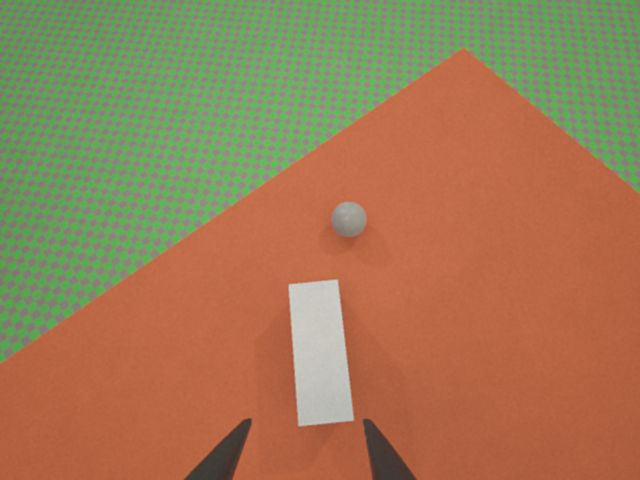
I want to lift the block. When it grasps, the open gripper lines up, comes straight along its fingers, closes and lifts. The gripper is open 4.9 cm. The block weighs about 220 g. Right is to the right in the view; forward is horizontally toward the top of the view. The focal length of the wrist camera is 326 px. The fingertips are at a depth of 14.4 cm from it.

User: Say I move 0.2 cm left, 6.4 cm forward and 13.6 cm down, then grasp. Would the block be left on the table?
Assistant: No.

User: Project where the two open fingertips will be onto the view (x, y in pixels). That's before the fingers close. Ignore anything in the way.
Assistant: [288, 306] and [343, 306]

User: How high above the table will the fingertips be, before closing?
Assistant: 2.6 cm
